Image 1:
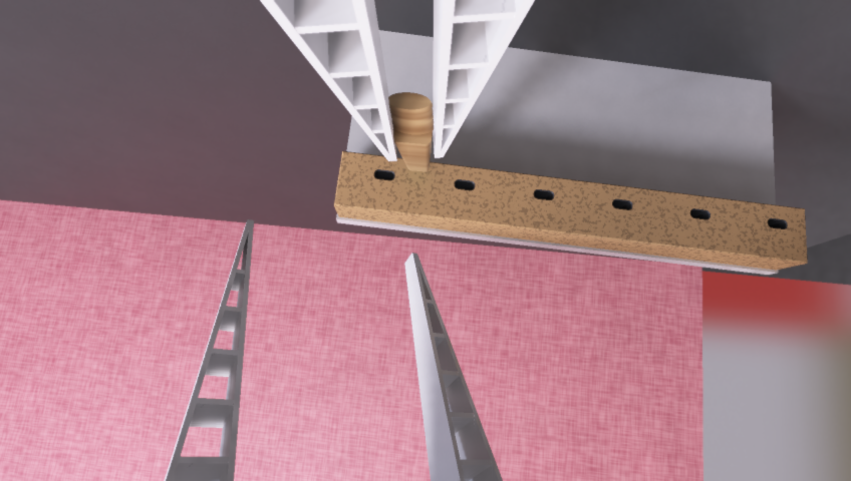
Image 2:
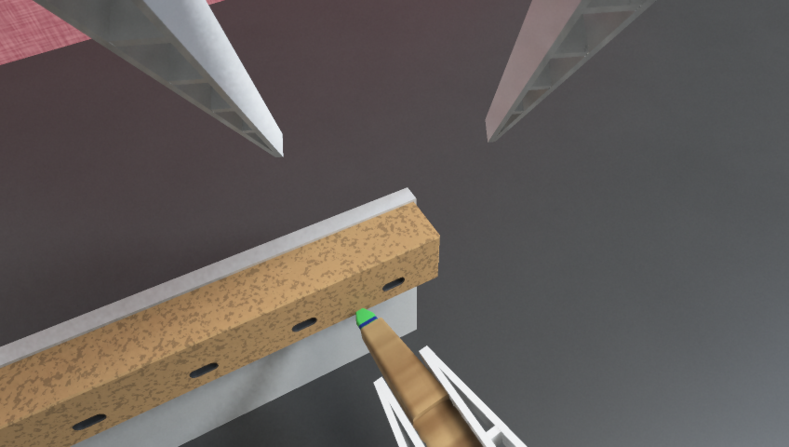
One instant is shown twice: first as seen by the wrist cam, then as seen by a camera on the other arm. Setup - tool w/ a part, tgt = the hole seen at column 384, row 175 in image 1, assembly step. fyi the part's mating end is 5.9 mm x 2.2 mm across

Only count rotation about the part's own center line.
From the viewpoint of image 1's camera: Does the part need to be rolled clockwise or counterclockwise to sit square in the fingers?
counterclockwise
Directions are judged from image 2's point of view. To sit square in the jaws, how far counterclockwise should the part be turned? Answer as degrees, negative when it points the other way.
10
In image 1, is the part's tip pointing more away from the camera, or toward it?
away
